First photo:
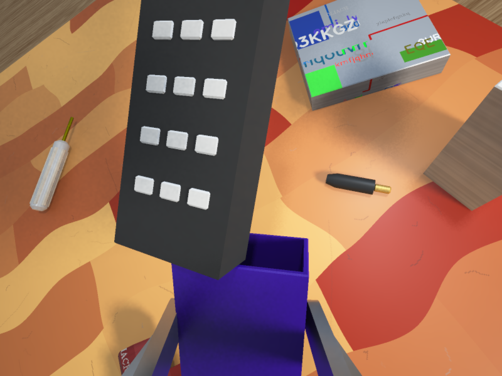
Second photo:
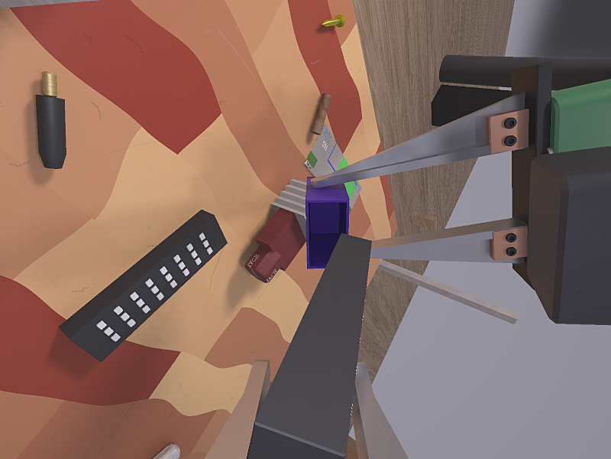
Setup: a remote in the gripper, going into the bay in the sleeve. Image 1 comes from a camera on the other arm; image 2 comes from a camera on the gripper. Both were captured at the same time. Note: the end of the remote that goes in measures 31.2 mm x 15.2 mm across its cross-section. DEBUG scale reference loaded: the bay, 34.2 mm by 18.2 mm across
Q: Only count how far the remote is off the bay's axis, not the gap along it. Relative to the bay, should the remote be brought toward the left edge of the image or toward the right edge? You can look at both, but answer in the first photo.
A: It should be brought toward the right edge.
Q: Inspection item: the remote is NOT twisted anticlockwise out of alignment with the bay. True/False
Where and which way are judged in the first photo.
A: True
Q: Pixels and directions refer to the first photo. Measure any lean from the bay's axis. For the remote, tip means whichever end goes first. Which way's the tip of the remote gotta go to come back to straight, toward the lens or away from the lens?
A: Away
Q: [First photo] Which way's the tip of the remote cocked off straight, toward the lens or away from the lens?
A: Toward
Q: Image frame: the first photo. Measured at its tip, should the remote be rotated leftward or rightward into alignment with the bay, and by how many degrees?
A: Rightward, 11°
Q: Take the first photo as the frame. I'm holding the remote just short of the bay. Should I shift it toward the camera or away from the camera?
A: I should shift it away from the camera.
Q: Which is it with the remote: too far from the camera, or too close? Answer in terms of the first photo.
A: Too close to the camera, 5.2 mm.
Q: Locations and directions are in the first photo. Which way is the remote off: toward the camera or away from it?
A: Toward the camera, 5.2 mm.
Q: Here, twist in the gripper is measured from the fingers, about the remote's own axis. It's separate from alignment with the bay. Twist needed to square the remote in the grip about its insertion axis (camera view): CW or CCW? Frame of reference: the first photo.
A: CCW
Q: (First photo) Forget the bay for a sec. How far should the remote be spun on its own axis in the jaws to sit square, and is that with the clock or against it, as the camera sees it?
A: 11 degrees against the clock
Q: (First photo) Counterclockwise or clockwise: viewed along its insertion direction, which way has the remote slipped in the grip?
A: It has slipped clockwise in the grip.
